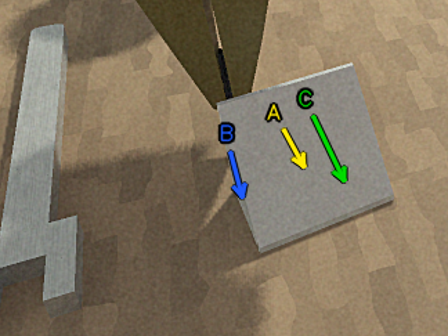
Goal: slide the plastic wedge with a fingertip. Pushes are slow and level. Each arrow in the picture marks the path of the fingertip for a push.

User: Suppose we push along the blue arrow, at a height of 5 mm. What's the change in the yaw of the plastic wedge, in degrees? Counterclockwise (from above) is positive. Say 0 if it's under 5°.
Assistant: 40
